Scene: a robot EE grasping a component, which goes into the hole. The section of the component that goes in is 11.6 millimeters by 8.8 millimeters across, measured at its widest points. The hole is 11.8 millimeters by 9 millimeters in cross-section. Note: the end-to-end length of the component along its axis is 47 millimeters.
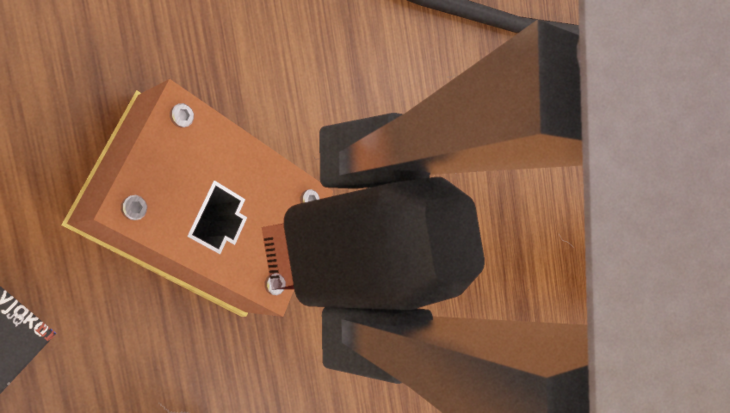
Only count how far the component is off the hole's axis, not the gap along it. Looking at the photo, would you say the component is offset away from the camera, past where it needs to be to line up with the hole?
Yes
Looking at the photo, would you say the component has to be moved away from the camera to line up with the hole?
No
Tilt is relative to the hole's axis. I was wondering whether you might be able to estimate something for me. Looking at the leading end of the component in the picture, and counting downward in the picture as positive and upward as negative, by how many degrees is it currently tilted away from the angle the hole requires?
+2.6°
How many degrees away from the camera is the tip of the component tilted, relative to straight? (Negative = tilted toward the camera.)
4.7°
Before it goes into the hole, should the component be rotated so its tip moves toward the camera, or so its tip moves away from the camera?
It should be rotated so its tip moves toward the camera.
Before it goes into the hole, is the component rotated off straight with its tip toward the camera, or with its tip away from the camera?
It's rotated with its tip away from the camera.
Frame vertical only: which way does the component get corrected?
Toward the top
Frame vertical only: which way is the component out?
Toward the bottom
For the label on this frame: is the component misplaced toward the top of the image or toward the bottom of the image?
Bottom
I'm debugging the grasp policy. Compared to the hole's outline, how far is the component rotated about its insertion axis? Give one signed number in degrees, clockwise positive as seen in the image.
-35.6°
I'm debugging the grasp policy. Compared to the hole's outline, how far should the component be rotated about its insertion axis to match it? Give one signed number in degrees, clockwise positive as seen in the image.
35.6°
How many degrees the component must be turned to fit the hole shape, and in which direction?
35.6° clockwise
